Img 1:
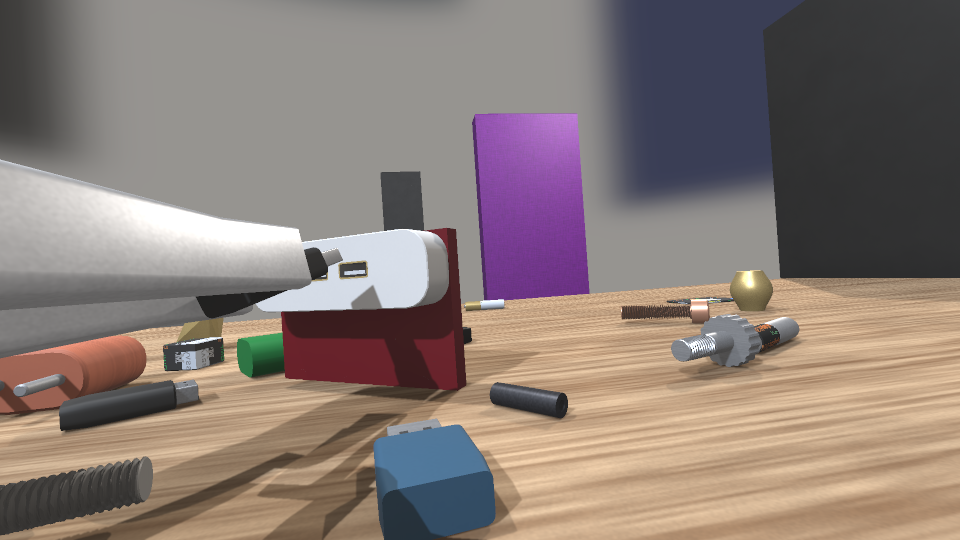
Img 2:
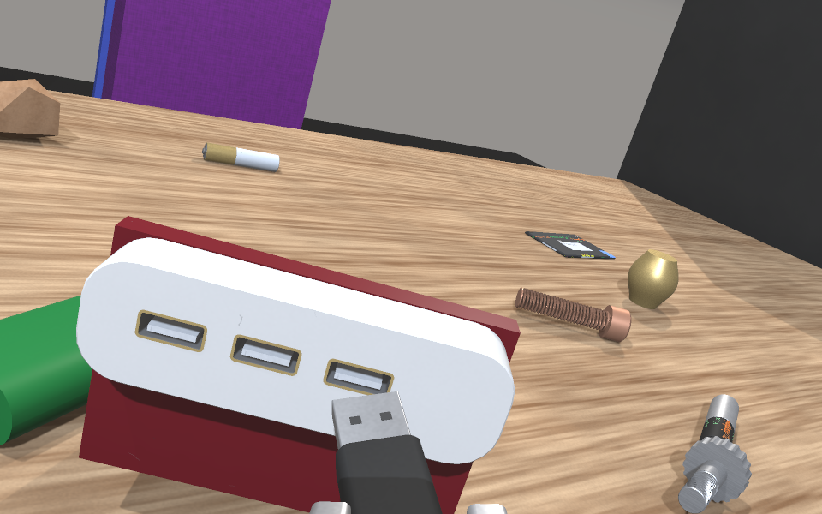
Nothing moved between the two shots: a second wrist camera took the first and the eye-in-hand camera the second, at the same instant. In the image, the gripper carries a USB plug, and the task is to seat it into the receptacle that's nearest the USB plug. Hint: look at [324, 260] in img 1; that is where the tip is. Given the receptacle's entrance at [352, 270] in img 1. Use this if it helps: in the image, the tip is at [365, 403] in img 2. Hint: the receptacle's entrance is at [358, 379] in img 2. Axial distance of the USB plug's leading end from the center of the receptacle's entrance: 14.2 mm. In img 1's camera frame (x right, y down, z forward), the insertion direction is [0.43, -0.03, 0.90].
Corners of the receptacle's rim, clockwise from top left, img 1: [339, 264], [366, 261], [367, 275], [340, 277]
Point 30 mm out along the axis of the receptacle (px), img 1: [280, 272]
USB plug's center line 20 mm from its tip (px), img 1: [289, 272]
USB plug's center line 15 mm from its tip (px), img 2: [380, 470]
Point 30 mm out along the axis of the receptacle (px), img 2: [344, 470]
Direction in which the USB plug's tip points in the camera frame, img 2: [-0.22, -0.55, 0.80]
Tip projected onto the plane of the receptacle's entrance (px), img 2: [369, 366]
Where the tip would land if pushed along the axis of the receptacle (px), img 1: [355, 260]

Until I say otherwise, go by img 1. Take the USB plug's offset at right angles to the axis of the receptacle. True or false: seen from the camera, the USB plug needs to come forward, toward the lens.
False

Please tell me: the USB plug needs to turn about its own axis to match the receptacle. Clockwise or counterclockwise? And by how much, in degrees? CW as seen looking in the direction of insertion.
15.2° clockwise

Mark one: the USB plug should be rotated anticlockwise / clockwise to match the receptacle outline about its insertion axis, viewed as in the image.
clockwise

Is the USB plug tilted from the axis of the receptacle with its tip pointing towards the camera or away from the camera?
Away
